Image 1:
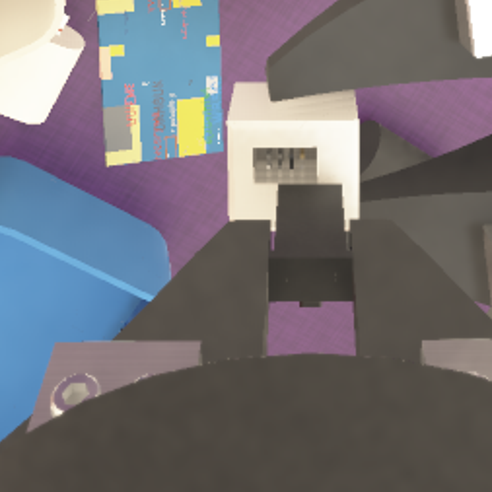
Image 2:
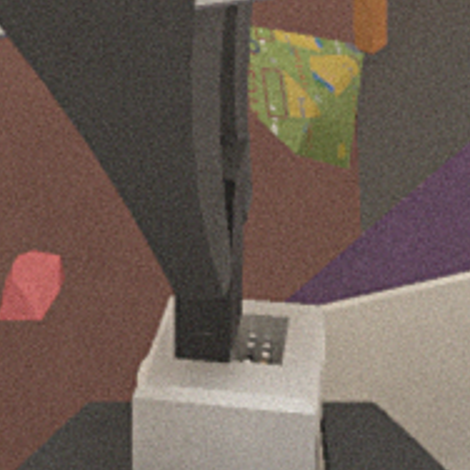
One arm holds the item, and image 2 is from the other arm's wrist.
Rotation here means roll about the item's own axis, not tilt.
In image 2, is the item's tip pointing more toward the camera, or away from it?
away
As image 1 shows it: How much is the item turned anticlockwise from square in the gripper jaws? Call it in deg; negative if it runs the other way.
0.0
